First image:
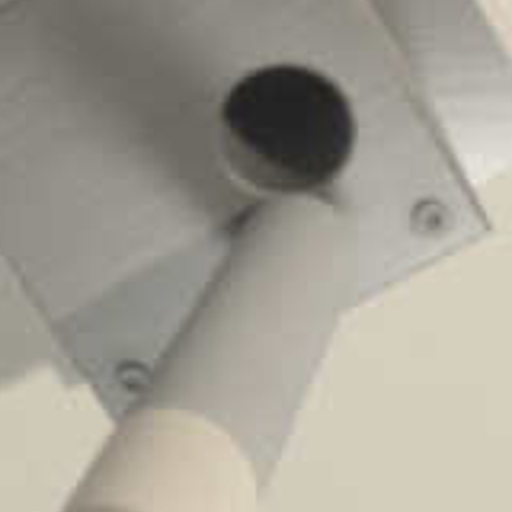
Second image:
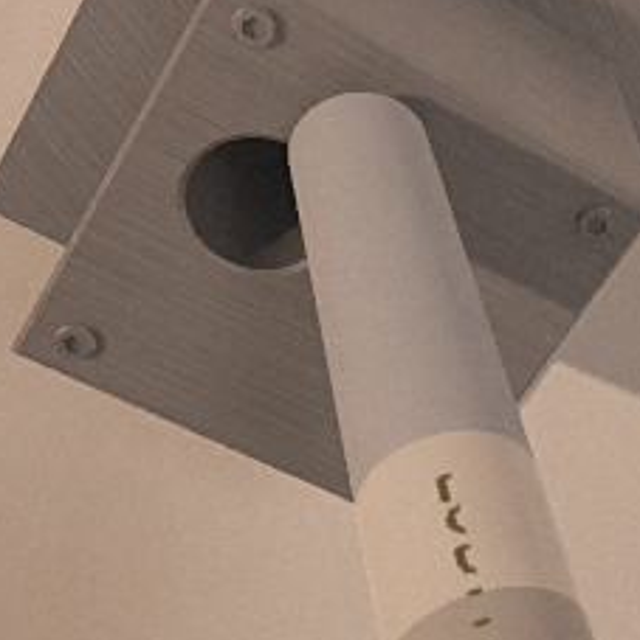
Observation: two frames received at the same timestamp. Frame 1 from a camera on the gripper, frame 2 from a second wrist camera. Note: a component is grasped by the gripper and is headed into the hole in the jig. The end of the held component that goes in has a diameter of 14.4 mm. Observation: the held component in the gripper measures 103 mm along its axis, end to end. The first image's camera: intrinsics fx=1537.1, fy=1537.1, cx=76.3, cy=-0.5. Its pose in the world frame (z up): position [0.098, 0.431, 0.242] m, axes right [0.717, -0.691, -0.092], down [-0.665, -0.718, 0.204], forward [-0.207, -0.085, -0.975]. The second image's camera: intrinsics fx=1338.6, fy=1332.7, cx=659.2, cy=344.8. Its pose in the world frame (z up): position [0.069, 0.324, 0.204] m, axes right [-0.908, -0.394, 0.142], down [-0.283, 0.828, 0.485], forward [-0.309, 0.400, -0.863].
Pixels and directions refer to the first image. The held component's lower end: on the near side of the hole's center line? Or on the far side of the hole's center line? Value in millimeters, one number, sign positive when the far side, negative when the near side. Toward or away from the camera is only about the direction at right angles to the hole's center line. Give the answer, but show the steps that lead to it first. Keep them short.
The first image: tip at [302, 248], hole at [283, 131]
The second image: tip at [357, 147], hole at [259, 207]
Let g be the gap along the axis, d the offset away from the first image's camera, and s the offset to the right in the first image
s ≈ 0.3 mm
In the first image it looks 14.0 mm out along the axis: 0.29 g + 0.96 d = 14.0
In the second image it looks -9.1 mm out along the axis: 0.41 g - 0.74 d - 0.53 s = -9.1
Solving: g = 2.9 mm, d = 13.7 mm
Answer: 13.7
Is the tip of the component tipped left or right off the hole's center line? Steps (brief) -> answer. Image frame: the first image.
Tip at [302, 248]
50 mm back along its center line: [180, 475]
If it were straight, that would be at [332, 457]
The difference has a component of 154.4 px left
At about 11.4 px/mm, that's 154.4 / 11.4 = 13.5 mm
Its tail end leans asin(13.5 / 50) = 16° that way, so its tip points right
Answer: Right
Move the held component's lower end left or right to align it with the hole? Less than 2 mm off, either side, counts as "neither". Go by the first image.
neither
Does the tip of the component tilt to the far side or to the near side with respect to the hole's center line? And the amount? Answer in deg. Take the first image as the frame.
1° to the near side
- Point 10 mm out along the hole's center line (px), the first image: [287, 157]
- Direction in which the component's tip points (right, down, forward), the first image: [0.35, -0.26, 0.90]
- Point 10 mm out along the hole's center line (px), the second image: [248, 246]
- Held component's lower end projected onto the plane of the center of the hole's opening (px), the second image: [359, 137]
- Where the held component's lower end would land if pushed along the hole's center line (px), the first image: [301, 239]
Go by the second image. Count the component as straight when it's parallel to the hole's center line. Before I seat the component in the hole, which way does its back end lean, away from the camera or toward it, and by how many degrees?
Away from the camera, by 9 degrees.
